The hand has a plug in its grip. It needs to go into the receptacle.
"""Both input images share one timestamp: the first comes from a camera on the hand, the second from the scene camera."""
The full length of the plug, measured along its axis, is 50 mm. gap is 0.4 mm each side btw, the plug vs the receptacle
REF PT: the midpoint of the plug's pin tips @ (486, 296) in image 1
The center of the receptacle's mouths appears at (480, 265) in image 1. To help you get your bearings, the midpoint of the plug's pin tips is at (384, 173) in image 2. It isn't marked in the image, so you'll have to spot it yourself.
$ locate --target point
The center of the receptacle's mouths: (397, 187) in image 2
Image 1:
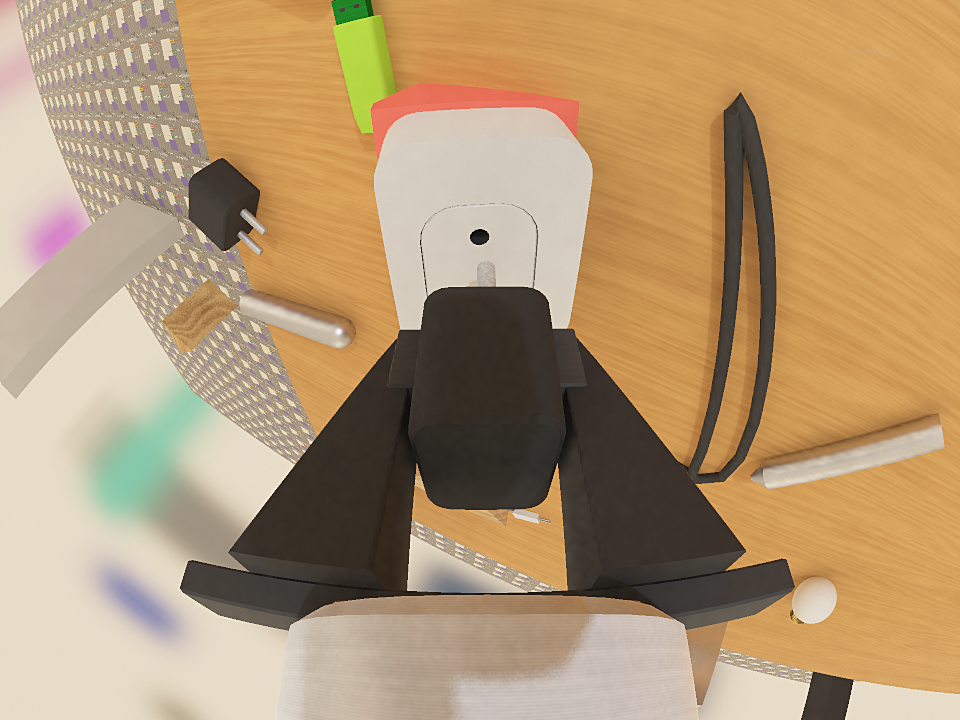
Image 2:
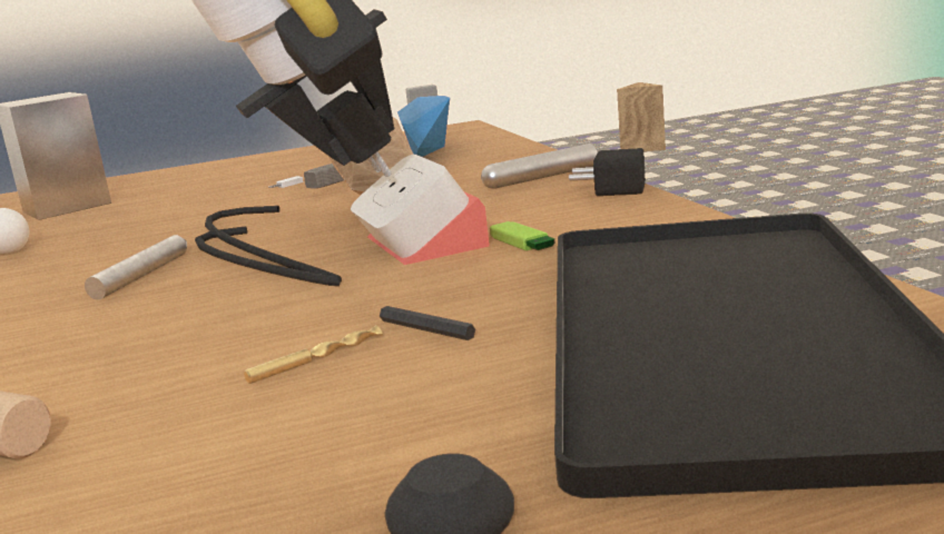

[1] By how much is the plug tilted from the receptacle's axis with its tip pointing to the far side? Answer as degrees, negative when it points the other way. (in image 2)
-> -1

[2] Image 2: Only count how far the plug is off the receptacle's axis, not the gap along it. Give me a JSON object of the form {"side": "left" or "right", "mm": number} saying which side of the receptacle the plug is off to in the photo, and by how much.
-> {"side": "left", "mm": 0.7}

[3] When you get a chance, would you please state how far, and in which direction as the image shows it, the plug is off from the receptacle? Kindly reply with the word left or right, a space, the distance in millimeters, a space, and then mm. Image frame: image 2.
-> left 0.7 mm

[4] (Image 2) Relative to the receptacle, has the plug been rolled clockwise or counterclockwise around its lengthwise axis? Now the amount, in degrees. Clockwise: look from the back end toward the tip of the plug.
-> 0°

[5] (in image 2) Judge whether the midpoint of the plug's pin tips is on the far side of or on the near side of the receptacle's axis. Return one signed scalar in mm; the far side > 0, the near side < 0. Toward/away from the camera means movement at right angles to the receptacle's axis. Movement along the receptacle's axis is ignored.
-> 0.8

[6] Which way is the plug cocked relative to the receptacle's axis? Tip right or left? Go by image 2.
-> Left
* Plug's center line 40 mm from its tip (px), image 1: (487, 431)
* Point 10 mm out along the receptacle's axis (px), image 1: (483, 289)
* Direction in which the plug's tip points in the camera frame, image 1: [0.01, -0.76, 0.65]
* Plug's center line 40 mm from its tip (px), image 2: (346, 117)
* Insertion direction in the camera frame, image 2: [0.57, 0.70, 0.43]
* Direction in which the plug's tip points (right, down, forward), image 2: [0.50, 0.76, 0.41]
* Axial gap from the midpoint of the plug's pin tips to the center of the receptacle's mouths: 11.7 mm
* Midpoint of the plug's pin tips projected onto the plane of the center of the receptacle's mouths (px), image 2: (395, 187)
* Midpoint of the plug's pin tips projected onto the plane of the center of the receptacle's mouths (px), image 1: (482, 268)

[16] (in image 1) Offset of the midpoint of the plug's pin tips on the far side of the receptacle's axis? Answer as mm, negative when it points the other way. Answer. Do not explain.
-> 1.0

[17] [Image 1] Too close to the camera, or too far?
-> Too far.
